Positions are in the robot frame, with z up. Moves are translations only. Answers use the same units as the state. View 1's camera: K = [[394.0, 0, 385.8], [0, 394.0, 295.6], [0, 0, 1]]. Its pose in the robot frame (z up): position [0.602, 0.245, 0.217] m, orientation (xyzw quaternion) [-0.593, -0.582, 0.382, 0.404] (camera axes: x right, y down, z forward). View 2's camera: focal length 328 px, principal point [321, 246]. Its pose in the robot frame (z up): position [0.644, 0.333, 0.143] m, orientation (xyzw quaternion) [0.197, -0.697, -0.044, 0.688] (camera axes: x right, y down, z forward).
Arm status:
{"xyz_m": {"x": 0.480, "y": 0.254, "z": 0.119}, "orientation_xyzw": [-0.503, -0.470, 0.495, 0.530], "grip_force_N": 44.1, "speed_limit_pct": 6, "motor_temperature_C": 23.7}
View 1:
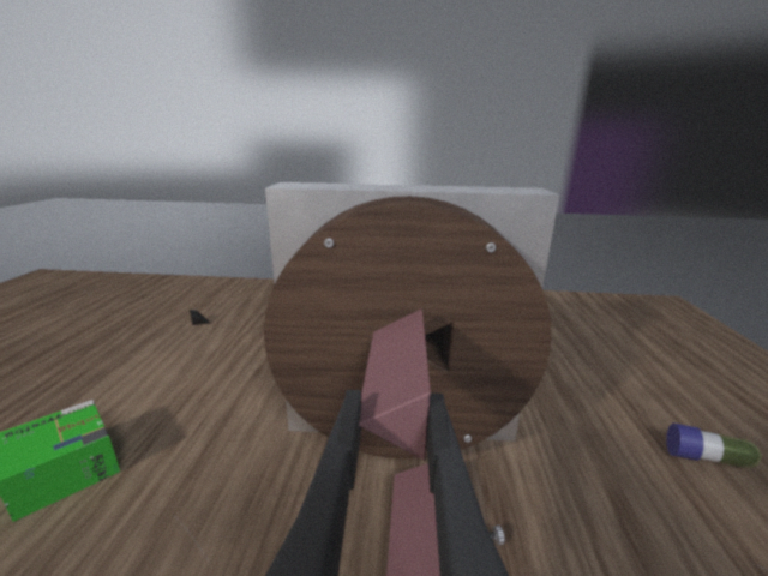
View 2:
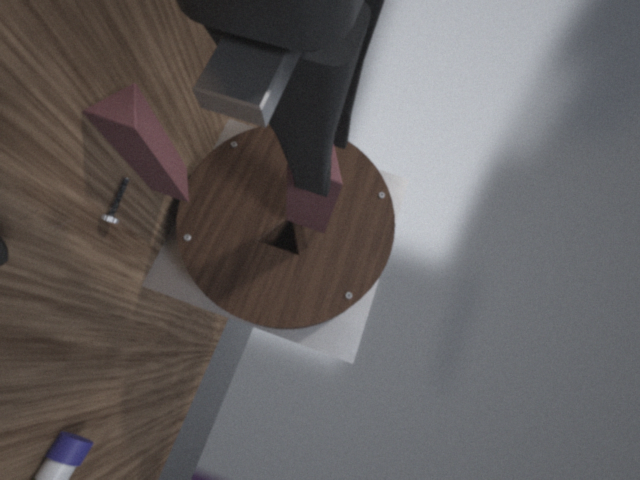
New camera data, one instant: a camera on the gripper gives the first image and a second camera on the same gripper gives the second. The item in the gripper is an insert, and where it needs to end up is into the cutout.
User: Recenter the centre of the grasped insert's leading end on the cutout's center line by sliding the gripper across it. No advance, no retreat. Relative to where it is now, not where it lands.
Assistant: {"x": 0.001, "y": 0.018, "z": -0.015}
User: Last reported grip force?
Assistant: 44.1 N
